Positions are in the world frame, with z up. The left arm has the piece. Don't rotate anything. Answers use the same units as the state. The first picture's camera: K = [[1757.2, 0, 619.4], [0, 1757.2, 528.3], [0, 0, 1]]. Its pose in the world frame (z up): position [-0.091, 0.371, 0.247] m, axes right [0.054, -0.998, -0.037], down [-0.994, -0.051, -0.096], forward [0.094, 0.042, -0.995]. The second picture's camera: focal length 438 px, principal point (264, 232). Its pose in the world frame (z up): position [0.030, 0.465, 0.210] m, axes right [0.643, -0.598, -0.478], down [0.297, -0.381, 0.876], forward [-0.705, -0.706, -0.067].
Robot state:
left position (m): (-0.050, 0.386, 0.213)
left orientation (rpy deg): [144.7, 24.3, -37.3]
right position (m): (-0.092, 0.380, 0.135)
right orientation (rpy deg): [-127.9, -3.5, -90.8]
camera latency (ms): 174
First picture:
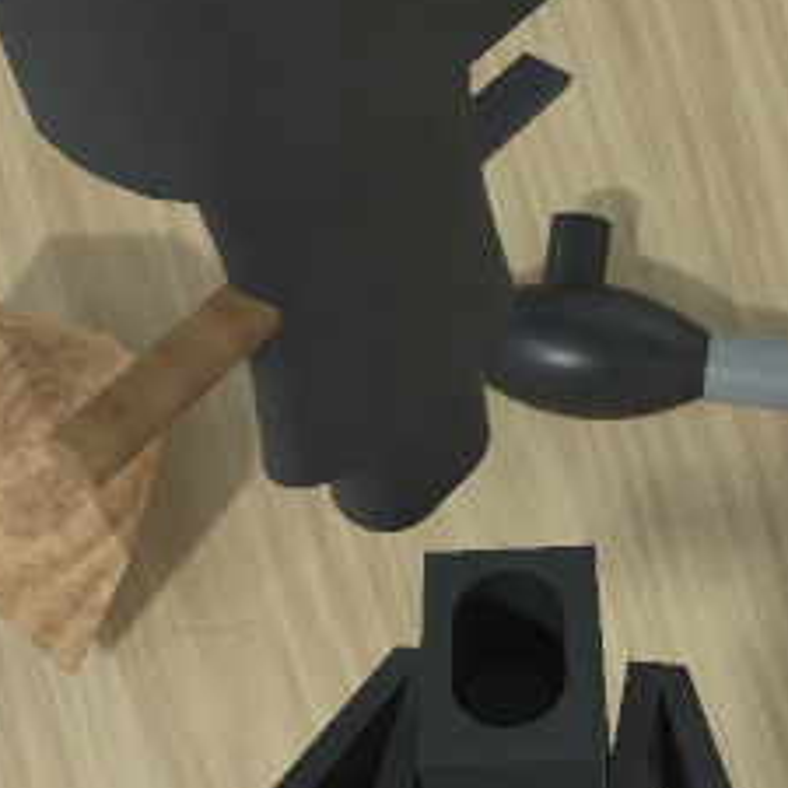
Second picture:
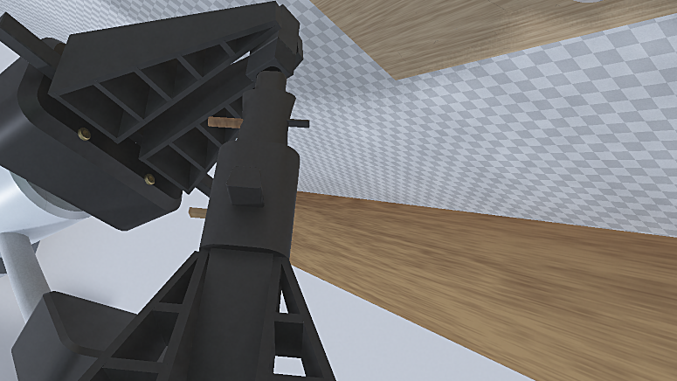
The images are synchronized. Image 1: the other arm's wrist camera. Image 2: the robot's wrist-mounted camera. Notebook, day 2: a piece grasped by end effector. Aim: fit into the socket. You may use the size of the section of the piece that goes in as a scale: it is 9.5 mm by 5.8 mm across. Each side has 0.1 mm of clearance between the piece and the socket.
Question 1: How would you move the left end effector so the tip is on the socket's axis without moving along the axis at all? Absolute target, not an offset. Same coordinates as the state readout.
(-0.055, 0.381, 0.216)
